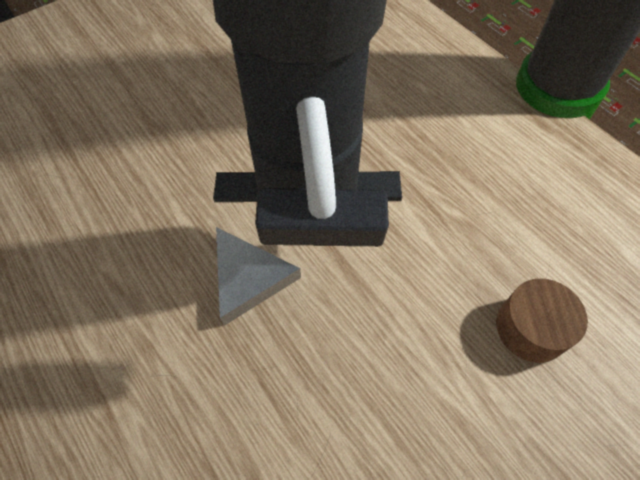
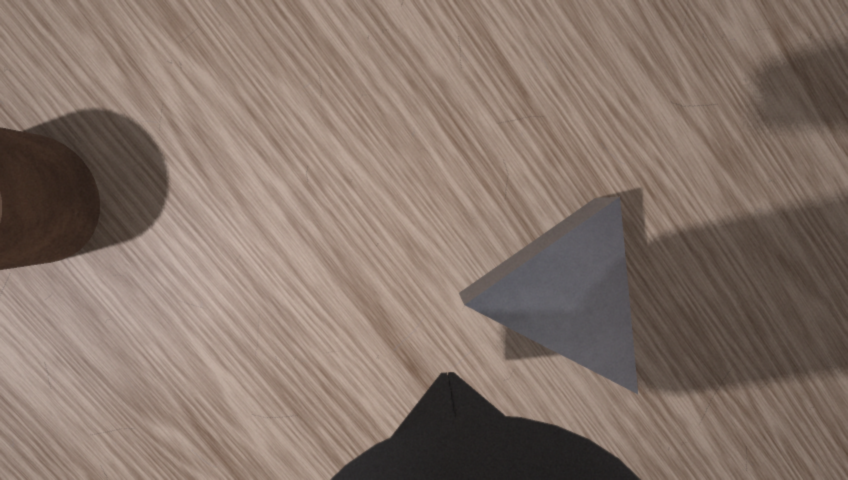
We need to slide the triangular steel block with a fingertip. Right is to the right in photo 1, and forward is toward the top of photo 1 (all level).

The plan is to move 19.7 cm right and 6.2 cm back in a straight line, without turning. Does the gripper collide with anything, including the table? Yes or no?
Yes
